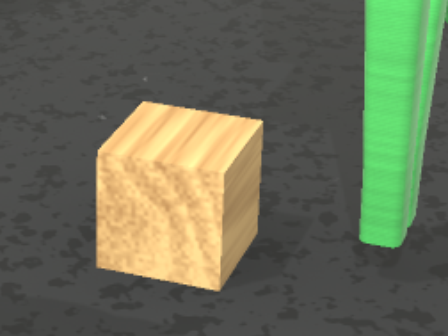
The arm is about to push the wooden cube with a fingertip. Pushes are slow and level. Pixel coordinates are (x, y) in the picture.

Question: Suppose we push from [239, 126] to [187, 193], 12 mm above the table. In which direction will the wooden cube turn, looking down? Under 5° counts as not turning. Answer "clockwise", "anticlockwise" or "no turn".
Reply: no turn
